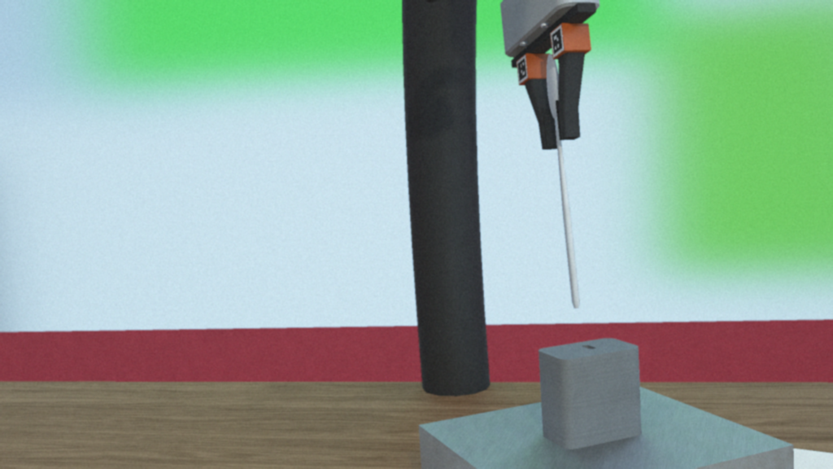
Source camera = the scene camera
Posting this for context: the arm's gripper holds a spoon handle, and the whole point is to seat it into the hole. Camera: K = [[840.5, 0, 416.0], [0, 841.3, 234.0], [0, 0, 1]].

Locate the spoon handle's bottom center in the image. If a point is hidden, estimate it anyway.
[576, 308]
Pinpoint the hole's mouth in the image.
[588, 347]
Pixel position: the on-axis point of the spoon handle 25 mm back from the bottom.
[572, 268]
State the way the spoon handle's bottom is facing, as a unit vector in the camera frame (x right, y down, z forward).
[0.09, 0.99, -0.09]
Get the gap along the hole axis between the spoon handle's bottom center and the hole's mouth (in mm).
23.5
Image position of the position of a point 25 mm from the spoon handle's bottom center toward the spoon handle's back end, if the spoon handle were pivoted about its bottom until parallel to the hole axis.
[574, 268]
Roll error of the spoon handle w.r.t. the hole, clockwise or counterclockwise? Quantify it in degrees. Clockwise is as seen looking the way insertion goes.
Can't tell exactly from this view: somewhere between 46° clockwise and 17° clockwise. A closer look or another angle would help.
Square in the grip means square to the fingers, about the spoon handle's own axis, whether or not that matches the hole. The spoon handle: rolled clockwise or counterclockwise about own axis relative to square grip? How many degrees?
Hard to tell from this view: somewhere between 29° clockwise and 0°. I'd look again from closer, or from another side.
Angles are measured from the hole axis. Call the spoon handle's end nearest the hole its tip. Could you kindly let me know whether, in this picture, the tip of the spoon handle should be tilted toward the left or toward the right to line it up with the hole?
The tip should be tilted toward the left.
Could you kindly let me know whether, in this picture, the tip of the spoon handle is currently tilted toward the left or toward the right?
The tip is tilted toward the right.
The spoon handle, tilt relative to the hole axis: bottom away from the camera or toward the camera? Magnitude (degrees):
10° toward
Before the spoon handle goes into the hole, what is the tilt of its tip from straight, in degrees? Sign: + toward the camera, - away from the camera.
+10°
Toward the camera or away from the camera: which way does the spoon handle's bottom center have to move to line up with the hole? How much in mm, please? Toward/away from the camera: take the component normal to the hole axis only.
Hard to tell from this view: somewhere between 8.0 mm toward and 4.0 mm away. A closer look or another angle would help.
